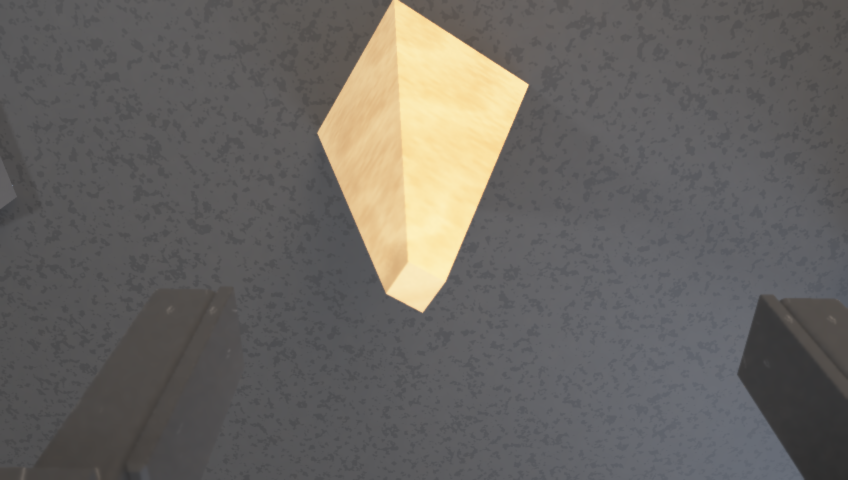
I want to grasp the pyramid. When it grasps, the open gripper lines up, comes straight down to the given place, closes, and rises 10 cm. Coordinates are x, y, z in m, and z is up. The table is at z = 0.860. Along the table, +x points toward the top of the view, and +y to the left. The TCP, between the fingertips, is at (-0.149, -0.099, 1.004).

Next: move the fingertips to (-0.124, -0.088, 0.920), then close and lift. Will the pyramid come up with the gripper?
No.
